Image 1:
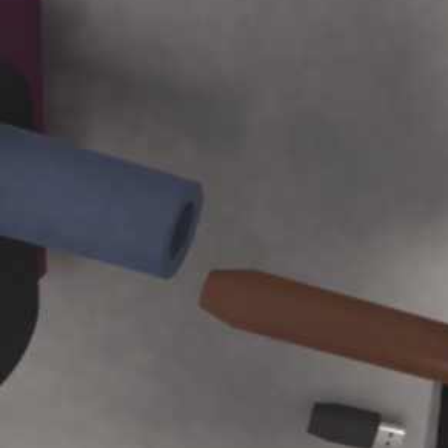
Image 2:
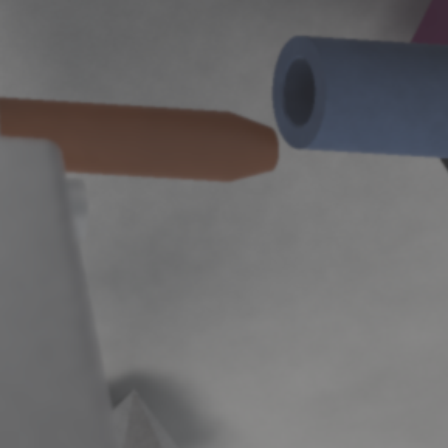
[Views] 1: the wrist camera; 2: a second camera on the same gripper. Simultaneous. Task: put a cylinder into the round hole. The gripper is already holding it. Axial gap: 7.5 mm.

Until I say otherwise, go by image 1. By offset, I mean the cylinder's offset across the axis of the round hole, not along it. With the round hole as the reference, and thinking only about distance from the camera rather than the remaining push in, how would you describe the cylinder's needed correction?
Further from the camera
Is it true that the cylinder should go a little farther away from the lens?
Yes
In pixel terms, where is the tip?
[206, 288]
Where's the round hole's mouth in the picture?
[183, 230]
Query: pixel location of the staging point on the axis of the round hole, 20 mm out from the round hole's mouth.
[314, 268]
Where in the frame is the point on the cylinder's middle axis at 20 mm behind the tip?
[347, 326]
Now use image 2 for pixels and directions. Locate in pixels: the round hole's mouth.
[297, 91]
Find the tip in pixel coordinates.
[269, 148]
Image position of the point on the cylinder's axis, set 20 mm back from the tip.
[110, 139]
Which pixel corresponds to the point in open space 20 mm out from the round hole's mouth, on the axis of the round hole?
[152, 82]
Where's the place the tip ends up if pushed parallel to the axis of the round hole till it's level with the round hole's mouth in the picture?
[327, 152]
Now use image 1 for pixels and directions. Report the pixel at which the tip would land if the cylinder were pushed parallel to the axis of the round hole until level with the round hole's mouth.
[151, 273]
